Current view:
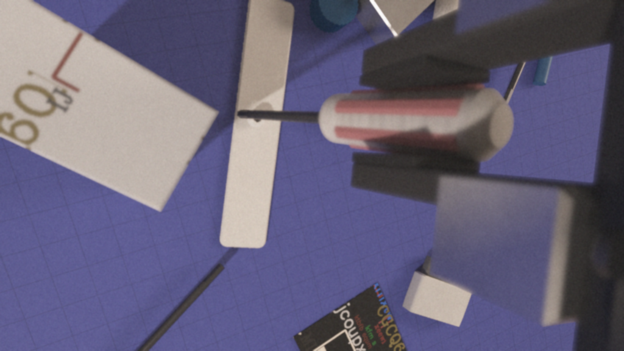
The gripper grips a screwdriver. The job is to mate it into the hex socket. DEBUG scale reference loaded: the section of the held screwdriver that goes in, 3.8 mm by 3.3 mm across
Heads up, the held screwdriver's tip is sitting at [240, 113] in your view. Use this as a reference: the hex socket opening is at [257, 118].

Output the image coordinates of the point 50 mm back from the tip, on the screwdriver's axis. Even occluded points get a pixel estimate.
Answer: [303, 116]

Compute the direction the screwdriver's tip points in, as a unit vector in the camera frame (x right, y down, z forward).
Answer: [-0.57, -0.15, 0.81]

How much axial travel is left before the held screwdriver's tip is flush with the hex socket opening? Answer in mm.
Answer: Can't tell exactly when looking along the axis: about 2 to 21 mm. A look from the side would help.

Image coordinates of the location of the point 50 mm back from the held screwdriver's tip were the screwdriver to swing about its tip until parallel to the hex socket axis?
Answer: [265, 101]

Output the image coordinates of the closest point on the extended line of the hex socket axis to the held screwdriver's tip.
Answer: [259, 117]

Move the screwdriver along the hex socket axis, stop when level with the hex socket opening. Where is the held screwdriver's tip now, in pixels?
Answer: [238, 114]

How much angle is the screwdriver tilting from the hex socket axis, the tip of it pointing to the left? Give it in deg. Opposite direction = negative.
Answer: 15.3

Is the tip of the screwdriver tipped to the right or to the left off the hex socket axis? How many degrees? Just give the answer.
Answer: left, 15.3°

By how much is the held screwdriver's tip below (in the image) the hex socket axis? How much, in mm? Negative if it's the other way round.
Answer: -1

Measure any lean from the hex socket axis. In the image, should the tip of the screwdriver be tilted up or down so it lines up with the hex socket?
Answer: down

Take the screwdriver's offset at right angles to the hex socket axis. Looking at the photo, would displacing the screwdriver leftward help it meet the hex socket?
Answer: No

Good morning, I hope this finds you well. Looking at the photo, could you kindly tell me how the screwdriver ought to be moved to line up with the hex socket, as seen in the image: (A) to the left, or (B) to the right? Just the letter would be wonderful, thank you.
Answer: B

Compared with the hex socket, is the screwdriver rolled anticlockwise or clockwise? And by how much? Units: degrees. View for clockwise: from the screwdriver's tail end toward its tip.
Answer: Can't tell exactly from this view: somewhere between 12.0° clockwise and 17.0° anticlockwise. A closer look or another angle would help.

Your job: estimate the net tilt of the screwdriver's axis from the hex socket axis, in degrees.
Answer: 16.2°
